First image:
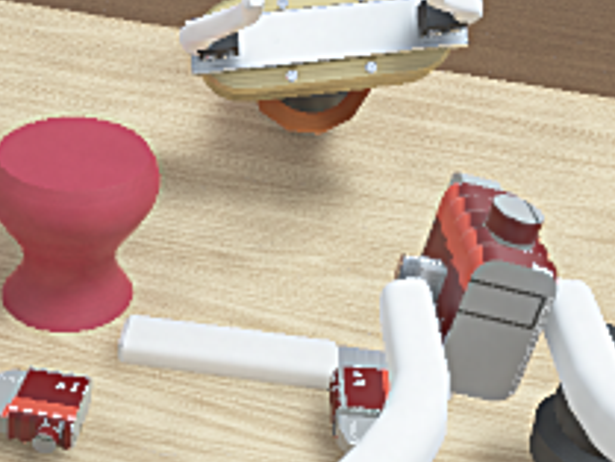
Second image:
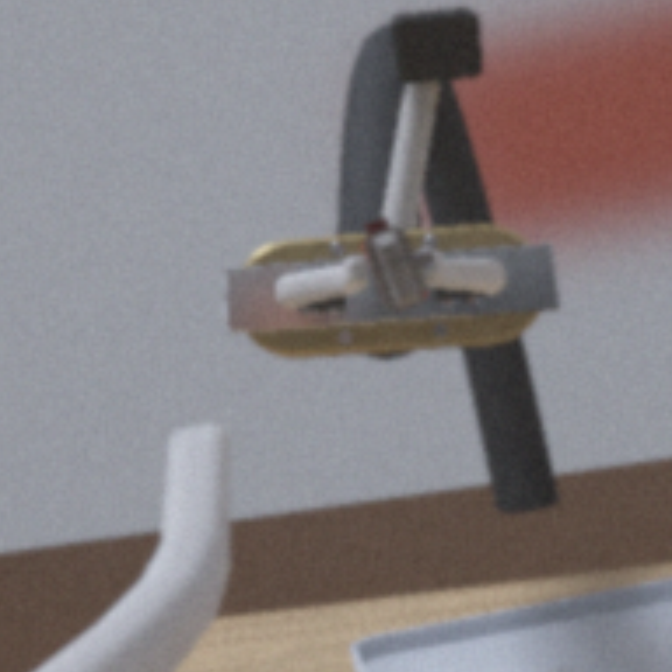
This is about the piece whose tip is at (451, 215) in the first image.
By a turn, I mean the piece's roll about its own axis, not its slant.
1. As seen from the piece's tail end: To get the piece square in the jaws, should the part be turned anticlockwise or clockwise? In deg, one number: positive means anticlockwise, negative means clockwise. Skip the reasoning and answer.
15.4
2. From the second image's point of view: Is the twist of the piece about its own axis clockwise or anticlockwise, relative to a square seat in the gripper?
Anticlockwise
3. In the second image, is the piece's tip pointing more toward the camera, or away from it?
Toward
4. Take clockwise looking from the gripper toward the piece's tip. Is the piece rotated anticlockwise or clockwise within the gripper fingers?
Clockwise
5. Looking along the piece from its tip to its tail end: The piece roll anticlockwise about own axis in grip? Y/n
Yes
